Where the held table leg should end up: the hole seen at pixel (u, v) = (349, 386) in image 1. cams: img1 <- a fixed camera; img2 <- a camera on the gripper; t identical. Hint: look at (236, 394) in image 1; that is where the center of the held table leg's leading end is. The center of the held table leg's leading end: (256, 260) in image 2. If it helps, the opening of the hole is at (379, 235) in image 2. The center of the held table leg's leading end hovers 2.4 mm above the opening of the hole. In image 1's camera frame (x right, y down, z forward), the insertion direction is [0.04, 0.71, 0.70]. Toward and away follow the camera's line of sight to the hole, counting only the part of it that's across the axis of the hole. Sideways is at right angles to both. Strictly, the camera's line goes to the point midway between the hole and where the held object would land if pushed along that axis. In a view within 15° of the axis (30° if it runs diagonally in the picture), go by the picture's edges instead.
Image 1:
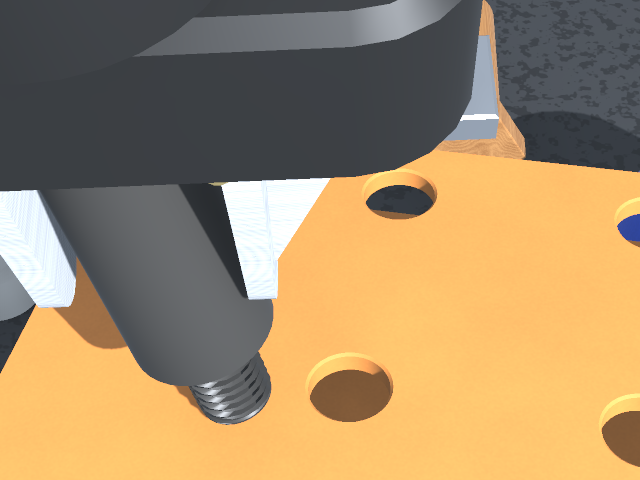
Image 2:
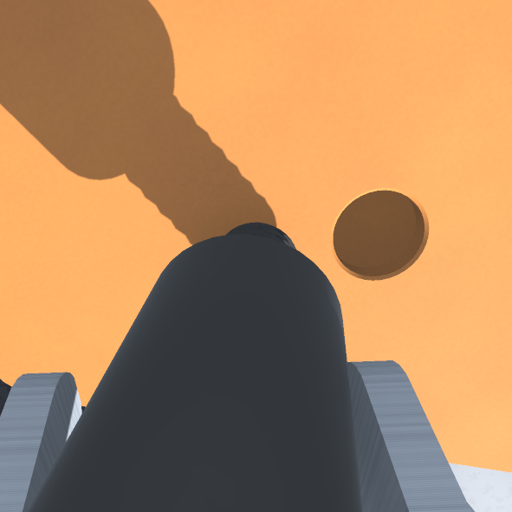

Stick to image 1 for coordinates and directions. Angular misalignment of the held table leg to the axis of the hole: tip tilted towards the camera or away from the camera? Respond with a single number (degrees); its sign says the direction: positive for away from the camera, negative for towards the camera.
1.0
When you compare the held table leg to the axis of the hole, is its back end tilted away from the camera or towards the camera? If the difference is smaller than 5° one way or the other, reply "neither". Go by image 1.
neither
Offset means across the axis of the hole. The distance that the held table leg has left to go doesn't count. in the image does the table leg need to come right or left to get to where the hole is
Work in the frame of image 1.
right
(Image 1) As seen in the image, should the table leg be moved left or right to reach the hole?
Right
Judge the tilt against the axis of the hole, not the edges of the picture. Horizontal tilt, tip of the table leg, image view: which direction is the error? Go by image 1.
Right
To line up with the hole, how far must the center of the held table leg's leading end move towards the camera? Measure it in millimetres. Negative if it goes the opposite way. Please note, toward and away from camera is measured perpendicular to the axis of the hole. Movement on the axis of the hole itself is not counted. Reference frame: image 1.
-1.1
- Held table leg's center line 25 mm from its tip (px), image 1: (199, 320)
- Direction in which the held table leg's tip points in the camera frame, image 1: [0.23, 0.67, 0.71]
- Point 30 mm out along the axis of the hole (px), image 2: (447, 308)
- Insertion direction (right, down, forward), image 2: [-0.01, -0.38, 0.93]
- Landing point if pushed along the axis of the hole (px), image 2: (255, 255)
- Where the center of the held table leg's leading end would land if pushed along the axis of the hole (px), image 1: (237, 402)
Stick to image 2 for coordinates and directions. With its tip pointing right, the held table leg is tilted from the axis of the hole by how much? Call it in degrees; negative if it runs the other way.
10.4
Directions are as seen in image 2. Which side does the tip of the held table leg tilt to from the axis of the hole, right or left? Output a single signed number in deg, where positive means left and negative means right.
-10.4
